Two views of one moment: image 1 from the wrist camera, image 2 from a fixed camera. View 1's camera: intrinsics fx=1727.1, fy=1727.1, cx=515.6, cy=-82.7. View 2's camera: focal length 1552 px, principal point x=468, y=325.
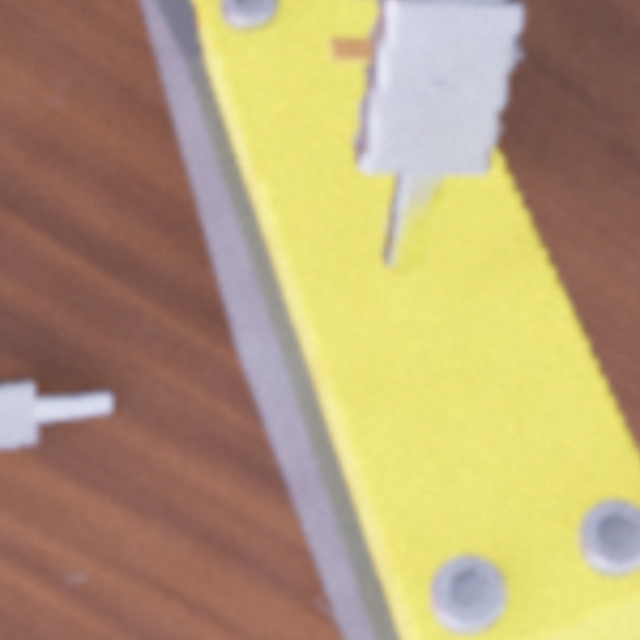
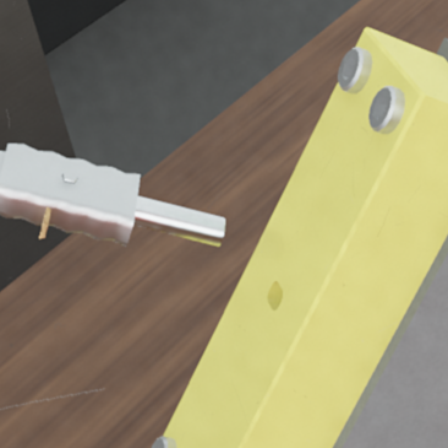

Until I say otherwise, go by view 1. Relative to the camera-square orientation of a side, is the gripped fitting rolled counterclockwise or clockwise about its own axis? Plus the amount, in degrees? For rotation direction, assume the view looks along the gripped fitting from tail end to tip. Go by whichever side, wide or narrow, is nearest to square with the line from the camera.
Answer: counterclockwise, 13 degrees

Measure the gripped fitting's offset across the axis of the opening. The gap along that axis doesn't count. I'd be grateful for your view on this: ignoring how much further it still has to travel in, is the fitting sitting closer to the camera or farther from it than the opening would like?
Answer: closer

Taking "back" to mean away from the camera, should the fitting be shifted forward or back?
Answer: back

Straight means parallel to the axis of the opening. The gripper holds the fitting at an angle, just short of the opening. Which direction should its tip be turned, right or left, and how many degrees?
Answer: Right, 11 degrees

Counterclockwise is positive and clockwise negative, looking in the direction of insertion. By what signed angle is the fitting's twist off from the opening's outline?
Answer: -14°

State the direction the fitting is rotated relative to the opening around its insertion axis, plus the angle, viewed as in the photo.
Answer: clockwise, 14°

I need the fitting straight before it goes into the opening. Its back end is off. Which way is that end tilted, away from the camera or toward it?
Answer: Away from the camera.

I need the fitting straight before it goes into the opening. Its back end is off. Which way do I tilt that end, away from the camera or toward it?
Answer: Toward the camera.
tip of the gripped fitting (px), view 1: x=403, y=256
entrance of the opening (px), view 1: x=406, y=252
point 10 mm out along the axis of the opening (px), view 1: x=402, y=197
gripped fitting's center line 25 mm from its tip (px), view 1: x=442, y=48
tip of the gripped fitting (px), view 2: x=222, y=232
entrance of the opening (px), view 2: x=275, y=296
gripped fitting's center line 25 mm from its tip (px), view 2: x=48, y=188
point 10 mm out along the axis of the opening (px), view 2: x=216, y=279
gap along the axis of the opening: 0.0139 m
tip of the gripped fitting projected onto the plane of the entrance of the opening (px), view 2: x=304, y=256
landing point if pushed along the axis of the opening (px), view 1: x=410, y=332
